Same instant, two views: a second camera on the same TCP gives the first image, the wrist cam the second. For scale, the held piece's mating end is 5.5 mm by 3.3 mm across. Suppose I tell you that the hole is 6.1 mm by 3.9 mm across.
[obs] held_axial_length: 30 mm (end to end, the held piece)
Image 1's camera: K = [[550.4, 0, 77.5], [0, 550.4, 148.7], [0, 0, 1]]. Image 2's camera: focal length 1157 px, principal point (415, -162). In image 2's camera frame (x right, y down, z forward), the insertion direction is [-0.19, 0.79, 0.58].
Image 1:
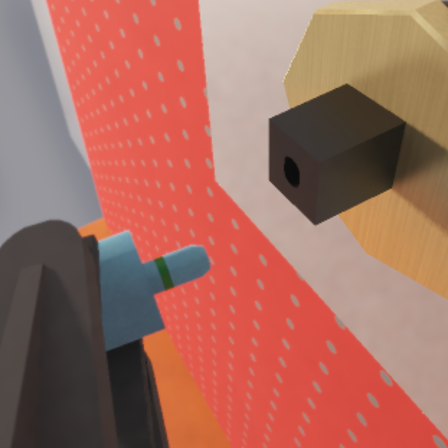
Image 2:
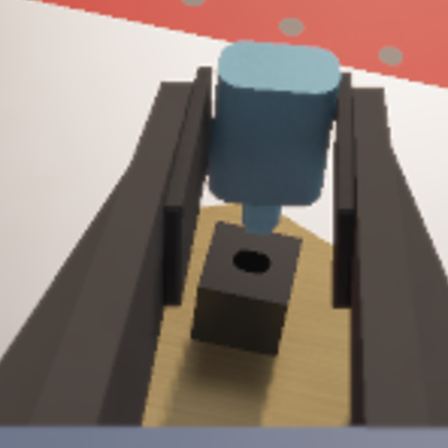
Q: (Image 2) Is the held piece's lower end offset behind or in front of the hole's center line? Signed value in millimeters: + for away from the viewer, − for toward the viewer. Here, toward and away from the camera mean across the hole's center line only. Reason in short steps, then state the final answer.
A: Image 2: tip at (259, 227), hole at (251, 261)
Image 1: tip at (206, 257), hole at (291, 172)
Let g be the gap along the axis, d the offset away from image 2's camera, and s the offset to the right in image 2
s ≈ 0.2 mm
In image 2 it looks 4.7 mm out along the axis: 0.55 g + 0.83 d = 4.7
In image 1 it looks 16.0 mm out along the axis: 0.9 g + 0.28 d - 0.33 s = 16.0
Solving: g = 20.3 mm, d = -7.8 mm
So: -7.8
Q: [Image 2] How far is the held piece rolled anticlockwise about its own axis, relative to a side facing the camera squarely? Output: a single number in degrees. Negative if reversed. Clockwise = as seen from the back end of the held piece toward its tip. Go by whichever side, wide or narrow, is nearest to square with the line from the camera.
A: 2
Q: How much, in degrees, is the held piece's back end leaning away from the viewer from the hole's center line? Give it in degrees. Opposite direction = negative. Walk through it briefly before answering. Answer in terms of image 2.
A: If it were straight, the held piece would be seen about 35° from end-on
It's seen about 43° from end-on
Its back end leans 43 - 35 = 8° away from the viewer, so its tip points toward the viewer
So: 8
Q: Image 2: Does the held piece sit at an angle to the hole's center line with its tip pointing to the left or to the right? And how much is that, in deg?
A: right, 3 deg
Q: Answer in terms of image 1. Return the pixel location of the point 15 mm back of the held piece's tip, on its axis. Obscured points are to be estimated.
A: (110, 293)
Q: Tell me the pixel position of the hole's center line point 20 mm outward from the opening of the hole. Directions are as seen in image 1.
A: (182, 223)
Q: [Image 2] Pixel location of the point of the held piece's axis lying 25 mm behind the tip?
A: (276, 93)
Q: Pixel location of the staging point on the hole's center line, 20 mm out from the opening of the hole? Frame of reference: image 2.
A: (266, 183)
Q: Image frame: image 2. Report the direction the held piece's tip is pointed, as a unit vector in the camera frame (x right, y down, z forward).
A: [-0.15, 0.88, 0.46]
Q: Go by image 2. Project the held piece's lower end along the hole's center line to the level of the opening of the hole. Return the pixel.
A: (244, 306)
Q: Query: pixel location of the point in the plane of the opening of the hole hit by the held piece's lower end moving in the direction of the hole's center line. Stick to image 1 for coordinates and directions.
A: (325, 200)
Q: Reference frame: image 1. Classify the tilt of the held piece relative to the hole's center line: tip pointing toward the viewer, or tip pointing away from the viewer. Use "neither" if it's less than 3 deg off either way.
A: toward
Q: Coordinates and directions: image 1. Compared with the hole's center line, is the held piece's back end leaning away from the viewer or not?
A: yes
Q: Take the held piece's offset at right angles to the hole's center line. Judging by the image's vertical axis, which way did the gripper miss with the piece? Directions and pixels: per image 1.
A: Down
